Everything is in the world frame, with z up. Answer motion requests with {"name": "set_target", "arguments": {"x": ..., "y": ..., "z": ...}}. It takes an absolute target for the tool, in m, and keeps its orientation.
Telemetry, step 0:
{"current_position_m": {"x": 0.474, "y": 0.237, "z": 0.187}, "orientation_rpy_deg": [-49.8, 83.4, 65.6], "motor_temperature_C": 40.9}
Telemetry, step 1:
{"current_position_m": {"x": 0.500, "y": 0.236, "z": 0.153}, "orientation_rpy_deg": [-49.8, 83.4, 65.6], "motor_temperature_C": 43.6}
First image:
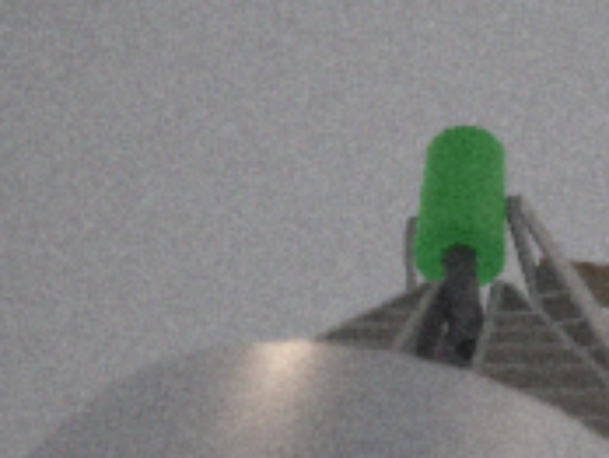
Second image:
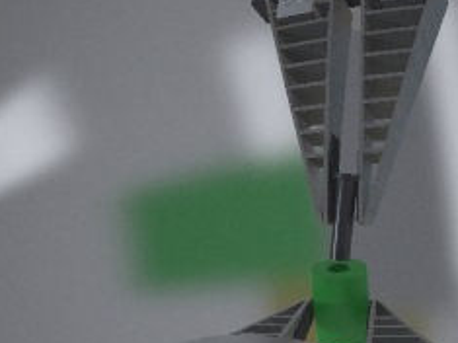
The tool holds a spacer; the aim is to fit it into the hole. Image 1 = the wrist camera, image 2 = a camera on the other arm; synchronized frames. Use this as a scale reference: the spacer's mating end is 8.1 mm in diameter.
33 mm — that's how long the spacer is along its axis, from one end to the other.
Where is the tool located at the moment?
{"x": 0.500, "y": 0.236, "z": 0.153}
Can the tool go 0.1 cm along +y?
{"name": "set_target", "arguments": {"x": 0.500, "y": 0.237, "z": 0.153}}
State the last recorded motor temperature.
43.6 C
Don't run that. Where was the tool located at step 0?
{"x": 0.474, "y": 0.237, "z": 0.187}
